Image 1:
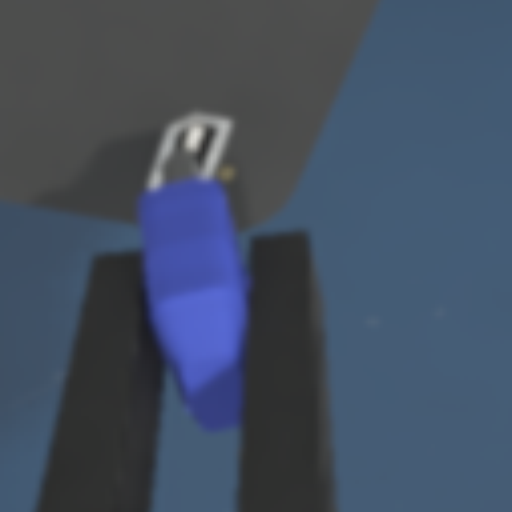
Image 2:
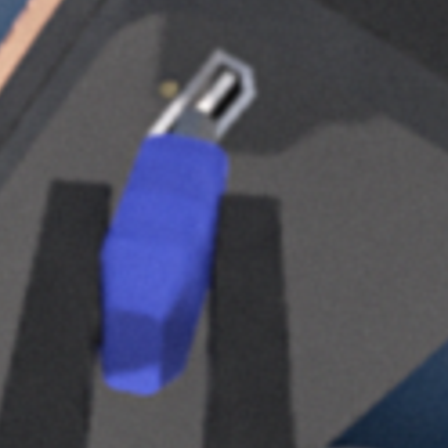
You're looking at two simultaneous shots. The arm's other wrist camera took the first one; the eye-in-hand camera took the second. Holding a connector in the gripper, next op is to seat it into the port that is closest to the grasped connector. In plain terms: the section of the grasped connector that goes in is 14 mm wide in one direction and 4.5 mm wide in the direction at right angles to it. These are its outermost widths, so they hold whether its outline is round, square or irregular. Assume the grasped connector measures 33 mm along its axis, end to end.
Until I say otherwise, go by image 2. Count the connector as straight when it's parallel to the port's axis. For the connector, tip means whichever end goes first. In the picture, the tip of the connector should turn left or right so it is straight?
left
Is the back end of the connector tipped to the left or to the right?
left
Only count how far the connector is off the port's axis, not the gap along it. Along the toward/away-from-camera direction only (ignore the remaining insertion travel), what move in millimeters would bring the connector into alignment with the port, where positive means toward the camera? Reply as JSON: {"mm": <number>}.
{"mm": 1.6}
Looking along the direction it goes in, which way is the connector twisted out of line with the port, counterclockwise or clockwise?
It's twisted 28° counterclockwise out of line.
